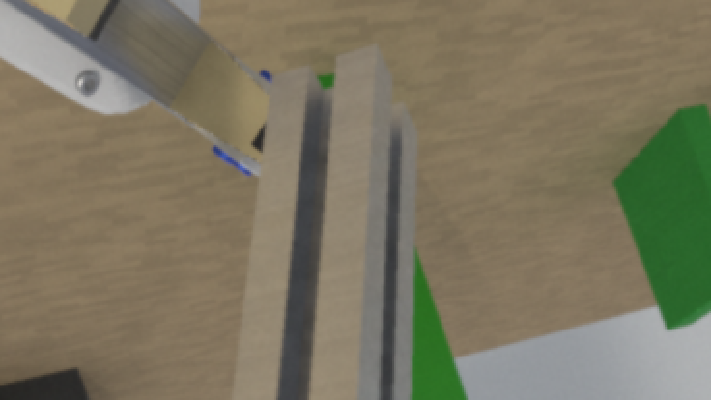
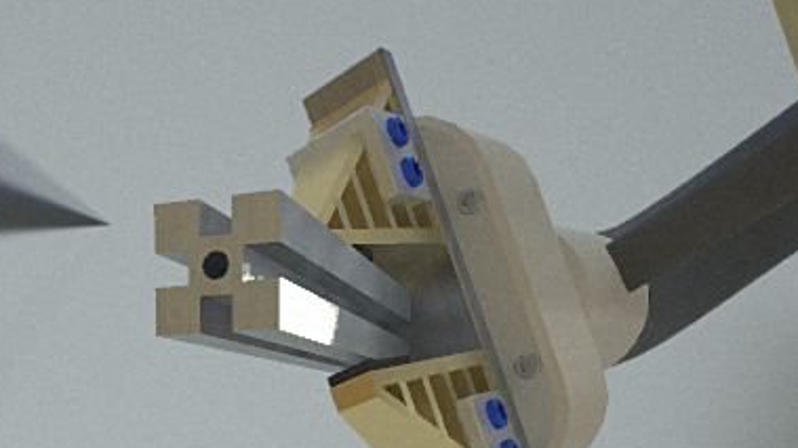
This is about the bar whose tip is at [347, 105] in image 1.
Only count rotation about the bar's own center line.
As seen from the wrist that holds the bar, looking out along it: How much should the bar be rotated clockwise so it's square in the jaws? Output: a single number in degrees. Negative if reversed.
20
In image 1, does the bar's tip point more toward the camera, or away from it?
away
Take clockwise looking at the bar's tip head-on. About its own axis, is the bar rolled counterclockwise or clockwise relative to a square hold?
clockwise
